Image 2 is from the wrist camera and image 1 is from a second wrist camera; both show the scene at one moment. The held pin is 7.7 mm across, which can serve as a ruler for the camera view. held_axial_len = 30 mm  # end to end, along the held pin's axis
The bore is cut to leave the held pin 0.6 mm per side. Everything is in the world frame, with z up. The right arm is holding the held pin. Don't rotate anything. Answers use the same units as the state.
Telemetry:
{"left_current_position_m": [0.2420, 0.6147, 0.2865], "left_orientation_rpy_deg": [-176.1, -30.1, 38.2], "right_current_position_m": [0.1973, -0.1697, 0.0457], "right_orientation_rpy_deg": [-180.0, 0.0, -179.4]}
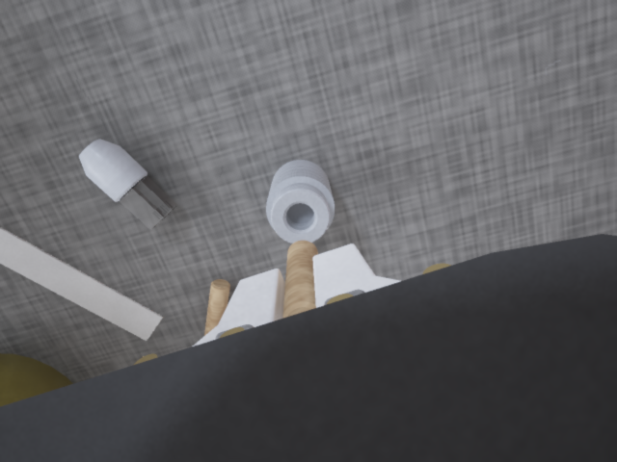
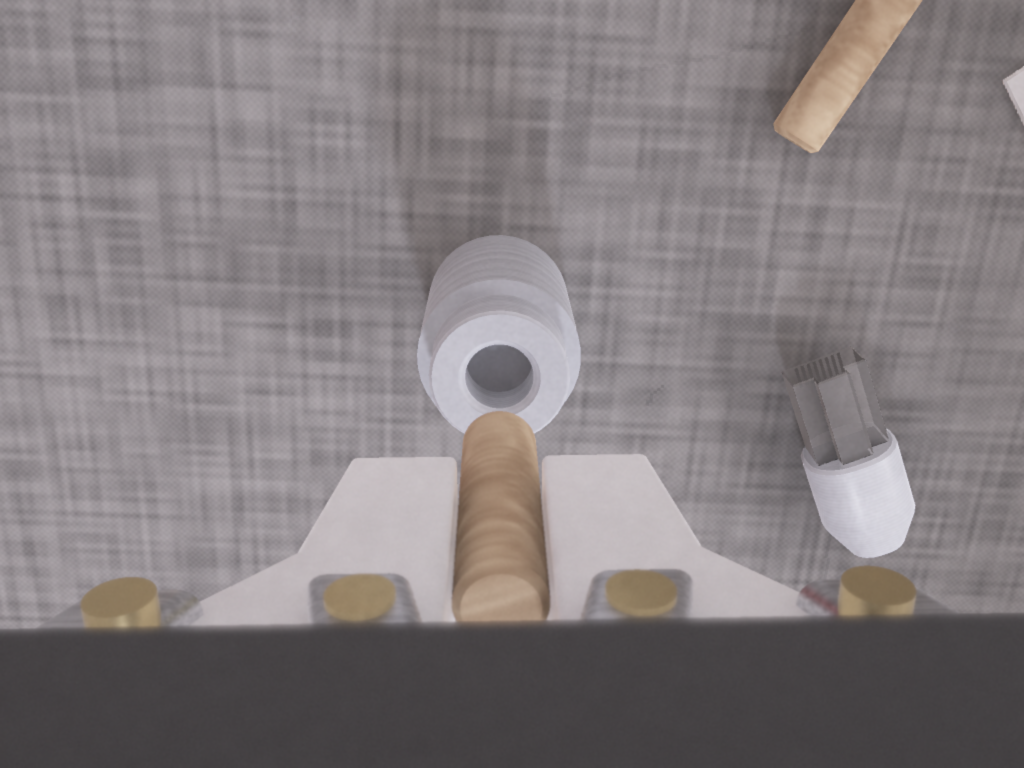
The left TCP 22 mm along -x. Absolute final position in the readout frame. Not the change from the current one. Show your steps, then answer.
Now at [0.2420, 0.6147, 0.2865]
Move by [-0.0220, 0.0000, 0.0000]
x: 0.2420 - 0.0220 = 0.2200
y: 0.6147 + 0.0000 = 0.6147
z: 0.2865 + 0.0000 = 0.2865
Answer: [0.2200, 0.6147, 0.2865]
